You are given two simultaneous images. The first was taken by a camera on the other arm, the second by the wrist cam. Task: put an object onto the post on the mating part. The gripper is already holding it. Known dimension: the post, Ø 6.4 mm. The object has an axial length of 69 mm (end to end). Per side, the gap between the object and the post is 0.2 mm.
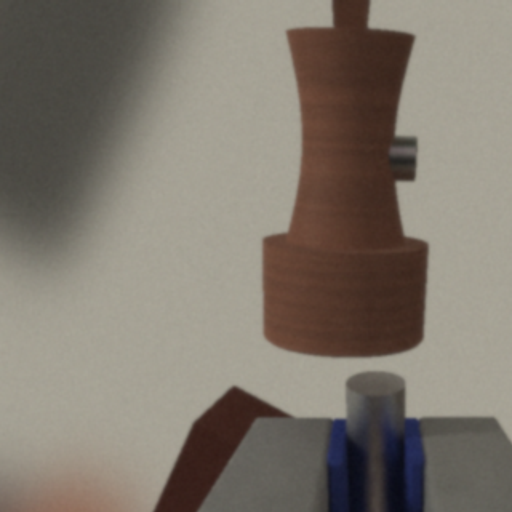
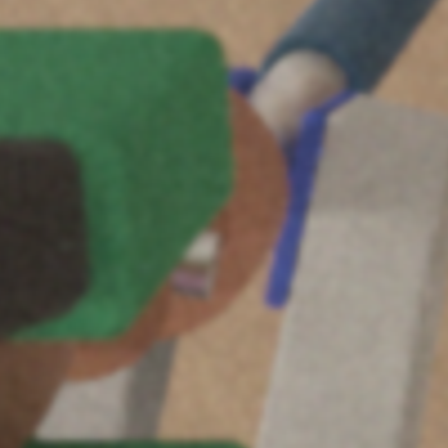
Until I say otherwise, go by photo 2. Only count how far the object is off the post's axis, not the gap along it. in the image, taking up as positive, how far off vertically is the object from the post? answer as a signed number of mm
+2 mm

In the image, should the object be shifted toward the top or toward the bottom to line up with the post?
Toward the bottom

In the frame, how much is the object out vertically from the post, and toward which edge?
2 mm, toward the top edge

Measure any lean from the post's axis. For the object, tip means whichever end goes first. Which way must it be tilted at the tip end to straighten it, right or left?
right

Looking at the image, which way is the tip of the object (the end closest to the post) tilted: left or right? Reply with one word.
left

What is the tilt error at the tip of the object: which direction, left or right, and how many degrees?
Left, 4°

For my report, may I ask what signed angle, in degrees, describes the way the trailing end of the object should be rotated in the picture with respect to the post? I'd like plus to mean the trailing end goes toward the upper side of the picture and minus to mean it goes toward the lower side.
-6°

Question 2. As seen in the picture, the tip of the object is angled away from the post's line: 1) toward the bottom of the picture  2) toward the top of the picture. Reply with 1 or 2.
1

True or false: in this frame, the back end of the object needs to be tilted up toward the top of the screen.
False

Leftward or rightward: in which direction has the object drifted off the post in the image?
Leftward
